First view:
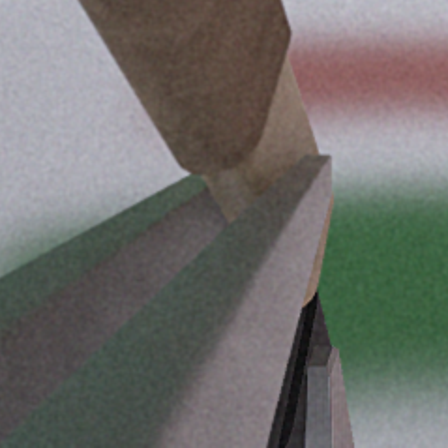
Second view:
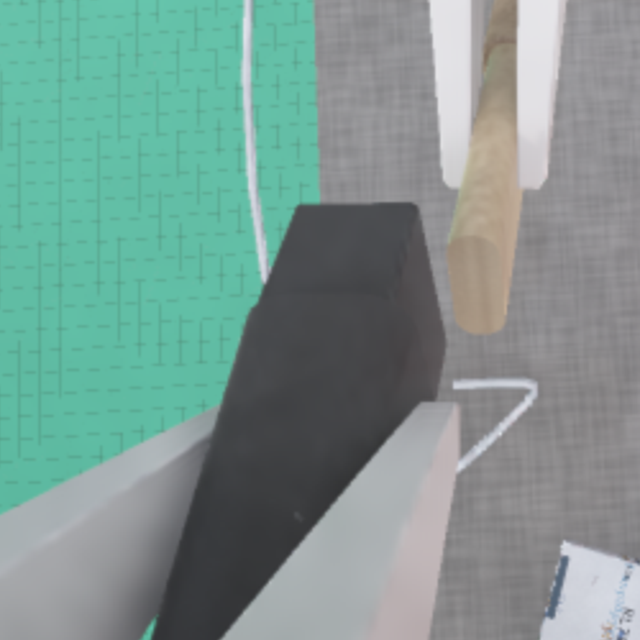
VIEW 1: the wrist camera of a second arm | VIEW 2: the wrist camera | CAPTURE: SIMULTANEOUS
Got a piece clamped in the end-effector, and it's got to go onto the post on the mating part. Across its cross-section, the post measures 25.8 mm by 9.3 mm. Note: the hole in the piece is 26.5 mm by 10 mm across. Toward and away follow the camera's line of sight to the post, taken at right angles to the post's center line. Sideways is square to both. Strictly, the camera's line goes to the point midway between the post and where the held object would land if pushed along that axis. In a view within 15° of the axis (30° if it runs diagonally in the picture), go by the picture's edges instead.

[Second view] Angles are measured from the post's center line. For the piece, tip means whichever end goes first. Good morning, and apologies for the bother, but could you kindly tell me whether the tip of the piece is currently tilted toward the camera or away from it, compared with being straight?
Toward

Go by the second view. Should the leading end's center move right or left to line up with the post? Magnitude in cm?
1.6 cm right

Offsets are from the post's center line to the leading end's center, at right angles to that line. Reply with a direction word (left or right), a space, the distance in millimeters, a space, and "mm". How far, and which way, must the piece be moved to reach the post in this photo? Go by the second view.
right 16 mm

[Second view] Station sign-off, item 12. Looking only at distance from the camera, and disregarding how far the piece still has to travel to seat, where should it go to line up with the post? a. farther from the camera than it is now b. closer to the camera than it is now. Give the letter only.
a

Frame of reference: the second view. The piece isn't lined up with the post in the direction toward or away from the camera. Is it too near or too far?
Too near

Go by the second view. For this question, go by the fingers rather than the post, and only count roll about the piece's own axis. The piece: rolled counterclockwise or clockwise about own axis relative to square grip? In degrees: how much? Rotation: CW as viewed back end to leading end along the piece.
0.0 degrees
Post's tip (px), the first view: [304, 241]
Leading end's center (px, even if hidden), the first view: [234, 338]
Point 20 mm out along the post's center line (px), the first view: [320, 278]
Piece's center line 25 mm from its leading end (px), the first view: [263, 369]
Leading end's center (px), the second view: [376, 279]
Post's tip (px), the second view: [476, 287]
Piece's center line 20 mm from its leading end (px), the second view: [343, 397]
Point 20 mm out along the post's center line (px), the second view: [458, 389]
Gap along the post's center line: 1.1 cm
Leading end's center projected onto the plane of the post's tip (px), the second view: [391, 227]
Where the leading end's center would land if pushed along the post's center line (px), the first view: [220, 320]

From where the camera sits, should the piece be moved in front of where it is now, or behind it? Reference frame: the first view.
behind

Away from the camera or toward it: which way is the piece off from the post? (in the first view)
toward
